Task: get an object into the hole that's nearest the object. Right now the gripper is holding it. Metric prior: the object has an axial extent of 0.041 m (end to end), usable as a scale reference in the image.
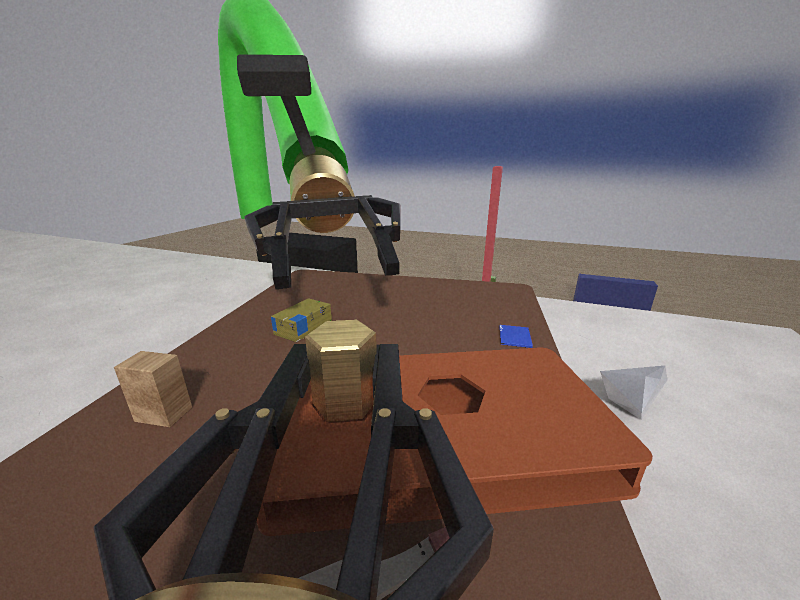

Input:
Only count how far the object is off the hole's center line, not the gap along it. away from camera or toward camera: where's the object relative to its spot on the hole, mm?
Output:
toward camera, 3 mm
